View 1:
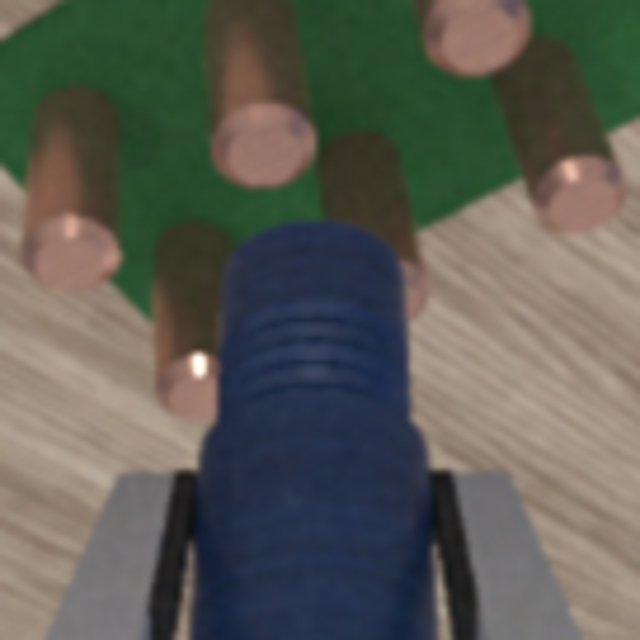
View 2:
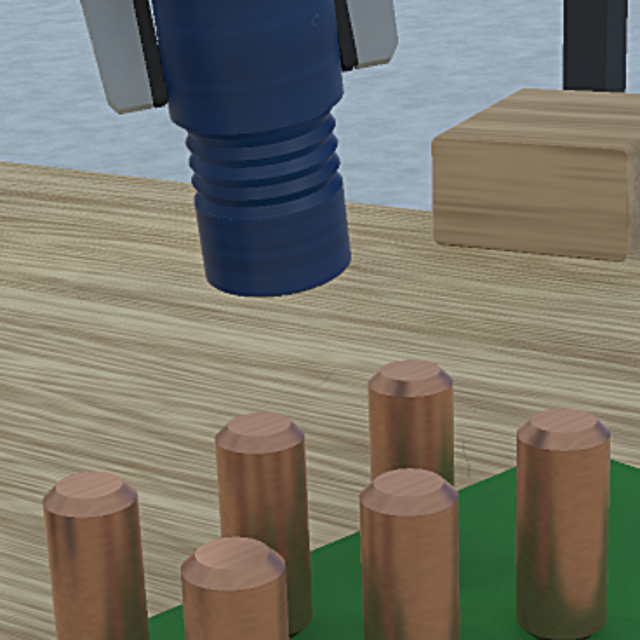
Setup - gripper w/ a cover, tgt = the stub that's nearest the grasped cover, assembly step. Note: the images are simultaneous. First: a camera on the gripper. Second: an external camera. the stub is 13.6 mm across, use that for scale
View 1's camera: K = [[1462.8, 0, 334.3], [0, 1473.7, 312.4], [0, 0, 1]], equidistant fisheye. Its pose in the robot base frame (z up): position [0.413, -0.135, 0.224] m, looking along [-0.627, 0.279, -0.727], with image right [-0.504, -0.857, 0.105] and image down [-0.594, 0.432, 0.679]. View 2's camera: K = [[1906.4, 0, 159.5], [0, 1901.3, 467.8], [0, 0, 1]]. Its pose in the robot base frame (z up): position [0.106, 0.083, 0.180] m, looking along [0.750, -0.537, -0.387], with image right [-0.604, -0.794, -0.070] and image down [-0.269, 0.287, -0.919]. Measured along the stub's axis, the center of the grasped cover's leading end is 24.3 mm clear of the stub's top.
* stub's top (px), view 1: [264, 155]
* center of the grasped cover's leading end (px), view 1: [313, 283]
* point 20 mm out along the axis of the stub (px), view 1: [276, 258]
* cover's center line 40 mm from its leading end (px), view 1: [313, 585]
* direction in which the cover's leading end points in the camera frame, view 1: [-0.01, -0.75, 0.66]
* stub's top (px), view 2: [258, 423]
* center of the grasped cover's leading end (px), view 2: [278, 266]
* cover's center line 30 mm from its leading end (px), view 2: [251, 67]
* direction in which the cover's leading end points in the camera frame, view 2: [0.15, 0.86, 0.49]
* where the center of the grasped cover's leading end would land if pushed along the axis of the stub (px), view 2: [285, 422]
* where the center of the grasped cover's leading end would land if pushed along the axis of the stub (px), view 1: [296, 156]
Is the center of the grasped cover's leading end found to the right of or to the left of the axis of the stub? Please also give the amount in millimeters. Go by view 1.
right, 4.0 mm
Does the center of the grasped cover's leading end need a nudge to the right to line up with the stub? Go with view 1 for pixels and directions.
no
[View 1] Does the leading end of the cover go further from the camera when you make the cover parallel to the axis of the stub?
yes
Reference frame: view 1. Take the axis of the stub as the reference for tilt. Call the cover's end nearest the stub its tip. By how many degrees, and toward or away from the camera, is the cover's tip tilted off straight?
5.5 degrees, toward the camera.
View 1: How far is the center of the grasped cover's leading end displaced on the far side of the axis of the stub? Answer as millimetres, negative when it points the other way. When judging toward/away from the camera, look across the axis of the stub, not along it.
0.8
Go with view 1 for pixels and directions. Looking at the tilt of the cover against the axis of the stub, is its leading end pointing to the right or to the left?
right
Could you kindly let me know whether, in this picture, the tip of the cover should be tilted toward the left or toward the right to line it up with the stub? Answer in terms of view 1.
The tip should be tilted toward the left.
